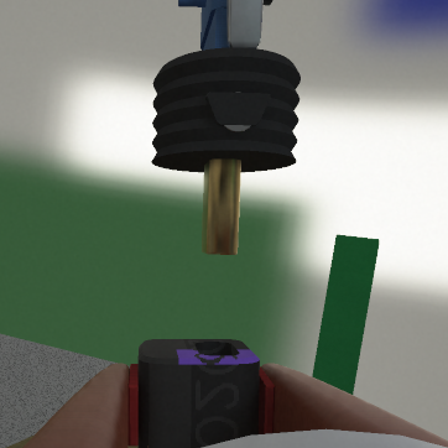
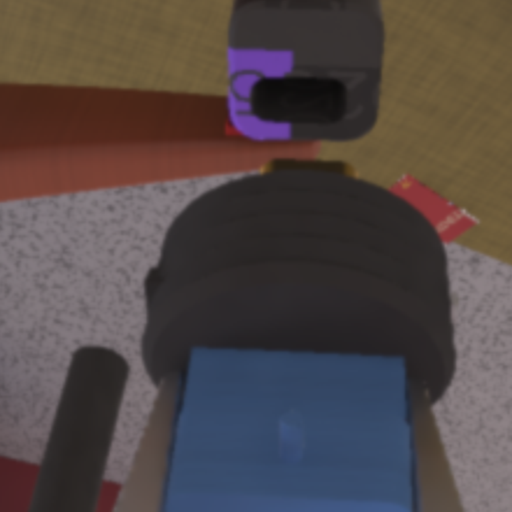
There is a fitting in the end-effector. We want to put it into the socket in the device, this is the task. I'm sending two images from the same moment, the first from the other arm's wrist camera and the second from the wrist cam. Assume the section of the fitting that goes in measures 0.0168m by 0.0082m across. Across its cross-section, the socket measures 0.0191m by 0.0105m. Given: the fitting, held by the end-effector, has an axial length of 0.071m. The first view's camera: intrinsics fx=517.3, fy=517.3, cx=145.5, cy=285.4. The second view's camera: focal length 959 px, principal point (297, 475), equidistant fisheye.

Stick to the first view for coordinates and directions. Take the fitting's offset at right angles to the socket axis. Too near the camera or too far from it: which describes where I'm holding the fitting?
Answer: Too far from it.

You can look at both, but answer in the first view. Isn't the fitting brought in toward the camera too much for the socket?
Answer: No

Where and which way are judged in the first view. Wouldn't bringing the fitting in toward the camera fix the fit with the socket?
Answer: Yes
